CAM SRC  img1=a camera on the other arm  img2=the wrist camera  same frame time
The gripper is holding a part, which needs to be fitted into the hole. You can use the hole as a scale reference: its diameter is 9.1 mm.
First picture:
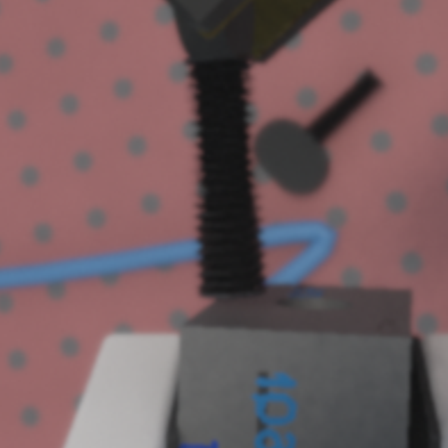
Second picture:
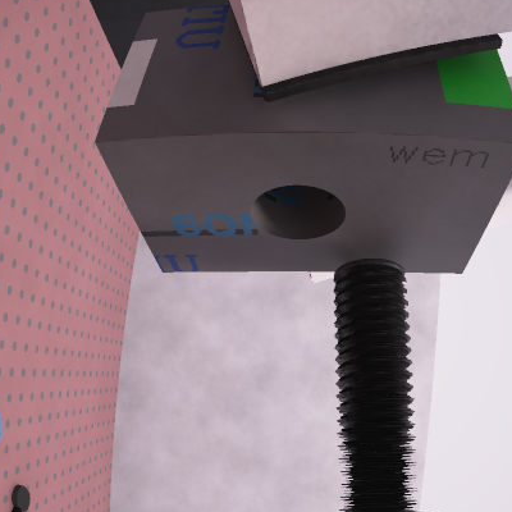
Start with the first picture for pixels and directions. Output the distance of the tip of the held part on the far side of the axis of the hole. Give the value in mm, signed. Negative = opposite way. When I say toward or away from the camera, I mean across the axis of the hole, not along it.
-6.4
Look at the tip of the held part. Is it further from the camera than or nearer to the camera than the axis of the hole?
Nearer
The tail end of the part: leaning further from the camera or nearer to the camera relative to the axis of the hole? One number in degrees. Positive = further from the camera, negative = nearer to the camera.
-0.2
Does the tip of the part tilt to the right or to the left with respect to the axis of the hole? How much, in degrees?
Right, 5.0°
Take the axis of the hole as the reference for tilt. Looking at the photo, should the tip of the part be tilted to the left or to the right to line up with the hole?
To the left.
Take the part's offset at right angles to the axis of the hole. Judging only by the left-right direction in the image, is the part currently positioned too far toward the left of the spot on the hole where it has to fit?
Yes
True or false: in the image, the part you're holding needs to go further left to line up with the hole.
False
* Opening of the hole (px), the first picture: (314, 303)
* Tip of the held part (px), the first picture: (233, 293)
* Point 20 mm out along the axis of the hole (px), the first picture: (320, 131)
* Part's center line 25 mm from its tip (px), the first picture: (219, 64)
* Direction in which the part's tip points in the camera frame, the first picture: [0.05, 1.00, 0.08]
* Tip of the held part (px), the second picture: (369, 272)
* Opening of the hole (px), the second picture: (298, 214)
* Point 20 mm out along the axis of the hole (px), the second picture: (293, 424)
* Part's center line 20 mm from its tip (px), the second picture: (377, 460)
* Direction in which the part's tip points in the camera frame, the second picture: [-0.02, -0.95, 0.31]
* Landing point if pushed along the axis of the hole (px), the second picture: (368, 258)
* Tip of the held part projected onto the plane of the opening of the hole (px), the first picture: (232, 309)
